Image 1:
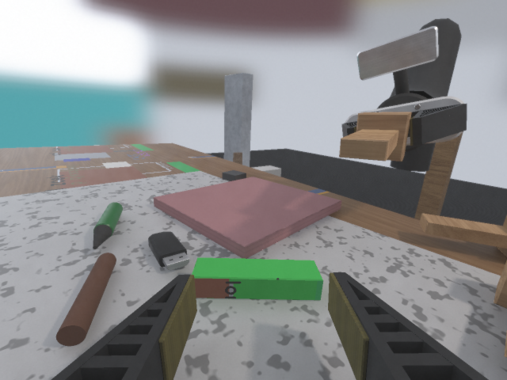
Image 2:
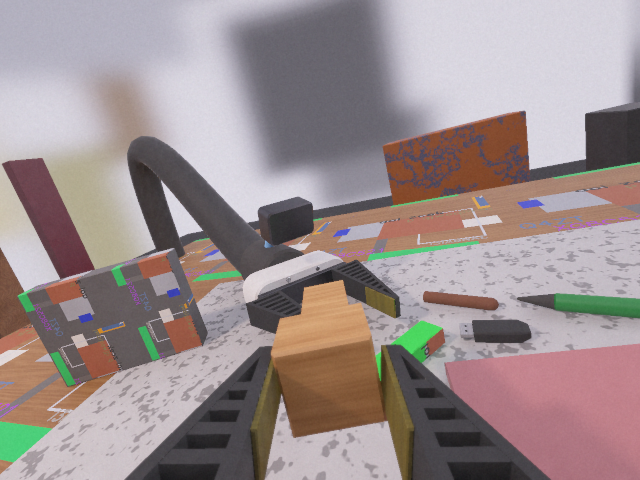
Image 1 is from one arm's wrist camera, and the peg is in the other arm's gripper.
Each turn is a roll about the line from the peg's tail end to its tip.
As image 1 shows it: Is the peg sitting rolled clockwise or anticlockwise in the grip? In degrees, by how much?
Clockwise, 10°

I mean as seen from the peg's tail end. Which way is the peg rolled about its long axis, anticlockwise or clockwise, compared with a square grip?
Anticlockwise

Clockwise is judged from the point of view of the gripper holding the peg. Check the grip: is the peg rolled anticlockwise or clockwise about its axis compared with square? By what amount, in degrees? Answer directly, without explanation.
Anticlockwise, 10°
